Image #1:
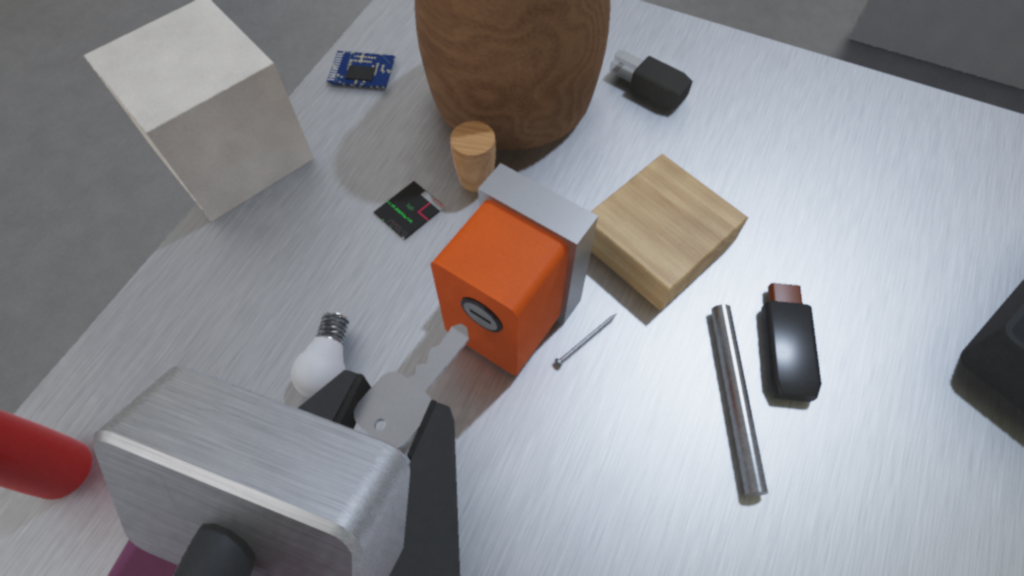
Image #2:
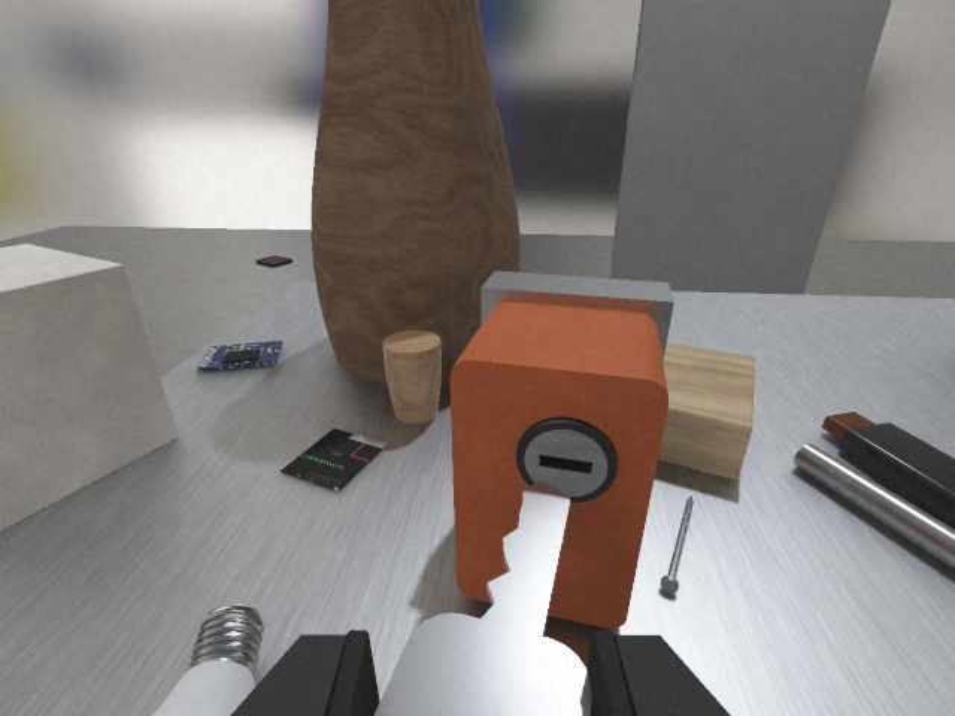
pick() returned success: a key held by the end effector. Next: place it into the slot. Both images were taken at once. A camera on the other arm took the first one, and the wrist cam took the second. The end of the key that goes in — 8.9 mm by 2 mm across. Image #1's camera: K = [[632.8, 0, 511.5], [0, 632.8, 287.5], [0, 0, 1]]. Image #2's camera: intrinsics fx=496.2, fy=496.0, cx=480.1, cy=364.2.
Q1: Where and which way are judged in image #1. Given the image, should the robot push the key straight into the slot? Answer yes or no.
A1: No. Swing the key's tail end 4° toward the camera, pivoting on its tip. Shift the key 2 mm right and 1 mm toward the camera. Then slide it straight in.

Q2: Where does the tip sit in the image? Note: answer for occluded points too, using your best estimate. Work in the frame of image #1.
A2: (464, 326)

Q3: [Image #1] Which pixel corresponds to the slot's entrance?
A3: (480, 316)

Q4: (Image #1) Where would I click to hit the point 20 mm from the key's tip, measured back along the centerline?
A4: (428, 369)

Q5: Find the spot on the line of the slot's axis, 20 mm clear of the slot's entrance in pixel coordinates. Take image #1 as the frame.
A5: (446, 358)

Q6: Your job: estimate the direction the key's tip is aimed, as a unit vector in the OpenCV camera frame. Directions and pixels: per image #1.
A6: [0.60, -0.72, 0.33]

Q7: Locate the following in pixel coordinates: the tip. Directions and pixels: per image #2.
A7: (546, 487)

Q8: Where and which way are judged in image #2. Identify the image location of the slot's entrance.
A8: (565, 464)

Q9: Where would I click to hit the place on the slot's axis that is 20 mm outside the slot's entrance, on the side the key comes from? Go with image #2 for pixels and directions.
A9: (551, 547)

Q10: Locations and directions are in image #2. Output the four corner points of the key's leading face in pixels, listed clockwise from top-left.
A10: (538, 481), (554, 484), (553, 493), (538, 490)

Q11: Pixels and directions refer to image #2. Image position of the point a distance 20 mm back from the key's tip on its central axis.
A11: (519, 585)

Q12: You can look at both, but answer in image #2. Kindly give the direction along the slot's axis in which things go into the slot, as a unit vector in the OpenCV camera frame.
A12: [0.25, -0.43, 0.87]

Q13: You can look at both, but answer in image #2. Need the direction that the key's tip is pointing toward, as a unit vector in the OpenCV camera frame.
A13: [0.29, -0.47, 0.83]

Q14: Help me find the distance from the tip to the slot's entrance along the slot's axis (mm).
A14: 6

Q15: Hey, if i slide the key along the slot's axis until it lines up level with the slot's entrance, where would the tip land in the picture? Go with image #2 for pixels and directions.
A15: (550, 464)

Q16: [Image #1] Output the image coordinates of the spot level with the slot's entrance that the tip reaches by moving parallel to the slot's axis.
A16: (474, 313)

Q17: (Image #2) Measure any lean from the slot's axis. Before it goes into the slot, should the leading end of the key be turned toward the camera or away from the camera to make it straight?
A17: away

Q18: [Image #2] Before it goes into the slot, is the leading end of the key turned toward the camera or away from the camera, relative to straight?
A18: toward
